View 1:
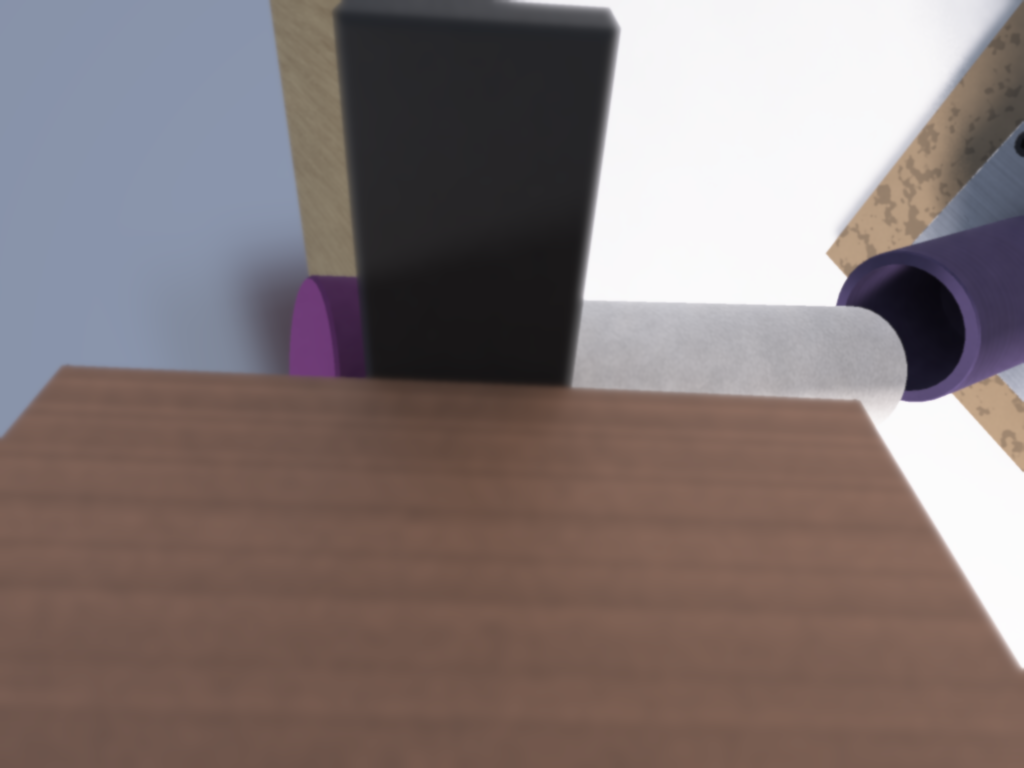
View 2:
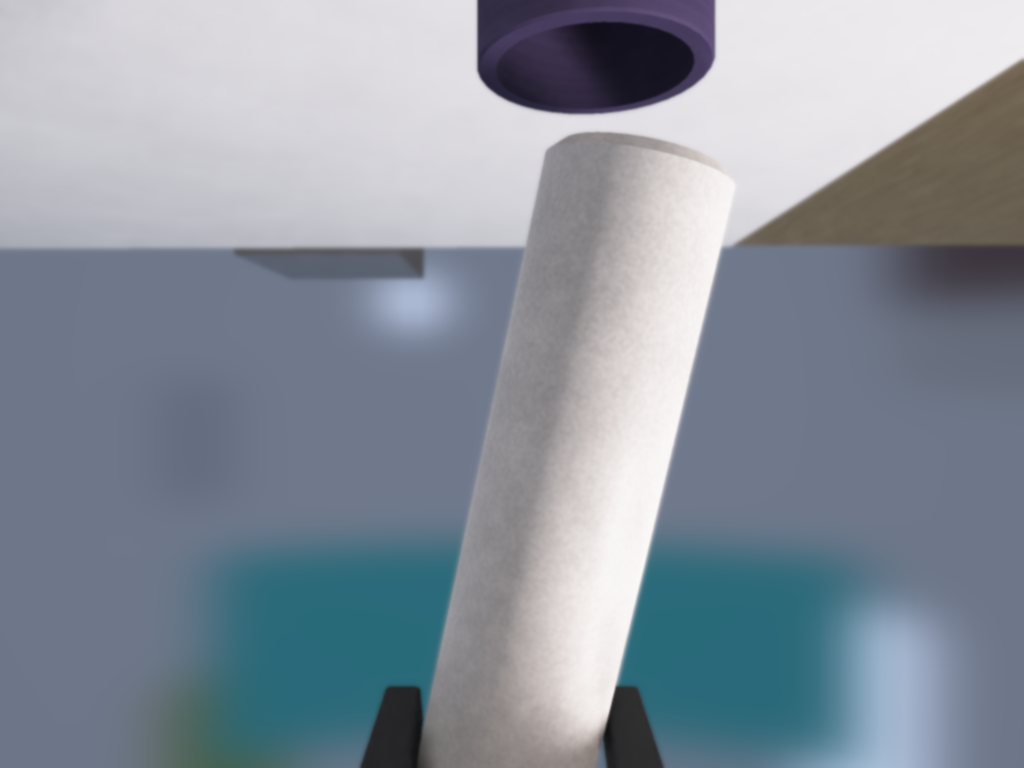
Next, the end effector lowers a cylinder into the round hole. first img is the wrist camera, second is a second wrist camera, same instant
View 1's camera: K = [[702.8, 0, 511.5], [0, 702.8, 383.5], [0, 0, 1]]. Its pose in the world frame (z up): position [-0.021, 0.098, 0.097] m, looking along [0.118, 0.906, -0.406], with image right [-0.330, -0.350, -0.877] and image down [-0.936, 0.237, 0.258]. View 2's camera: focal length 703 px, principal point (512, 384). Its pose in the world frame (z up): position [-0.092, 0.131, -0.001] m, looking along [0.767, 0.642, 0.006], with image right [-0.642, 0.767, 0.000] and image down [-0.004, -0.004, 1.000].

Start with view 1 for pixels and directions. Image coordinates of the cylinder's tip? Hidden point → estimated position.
(852, 370)

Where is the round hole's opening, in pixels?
(899, 328)

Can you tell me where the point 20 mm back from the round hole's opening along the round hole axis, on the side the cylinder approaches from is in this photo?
(838, 349)

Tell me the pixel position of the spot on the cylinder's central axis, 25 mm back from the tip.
(771, 373)

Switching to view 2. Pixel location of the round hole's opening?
(593, 71)

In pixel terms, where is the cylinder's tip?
(641, 158)

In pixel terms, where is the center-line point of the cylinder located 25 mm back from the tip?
(603, 324)

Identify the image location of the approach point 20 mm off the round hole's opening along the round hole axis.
(593, 205)

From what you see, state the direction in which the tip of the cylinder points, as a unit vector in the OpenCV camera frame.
[0.21, -0.97, -0.10]

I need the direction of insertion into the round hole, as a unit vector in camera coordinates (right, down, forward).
[0.00, -1.00, -0.01]

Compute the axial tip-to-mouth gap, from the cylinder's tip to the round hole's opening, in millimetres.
13.3 mm

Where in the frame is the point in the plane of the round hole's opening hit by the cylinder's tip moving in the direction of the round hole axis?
(641, 68)

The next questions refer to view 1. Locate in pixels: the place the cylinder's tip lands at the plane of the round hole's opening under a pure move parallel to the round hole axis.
(891, 355)

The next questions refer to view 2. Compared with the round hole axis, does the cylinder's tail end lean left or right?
left

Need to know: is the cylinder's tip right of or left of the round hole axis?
right

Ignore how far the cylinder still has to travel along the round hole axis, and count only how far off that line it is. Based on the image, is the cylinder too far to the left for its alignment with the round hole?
No

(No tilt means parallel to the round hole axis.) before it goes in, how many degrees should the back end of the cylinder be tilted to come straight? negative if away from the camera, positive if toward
+4°

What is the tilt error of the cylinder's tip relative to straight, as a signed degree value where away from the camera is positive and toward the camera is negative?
-4°
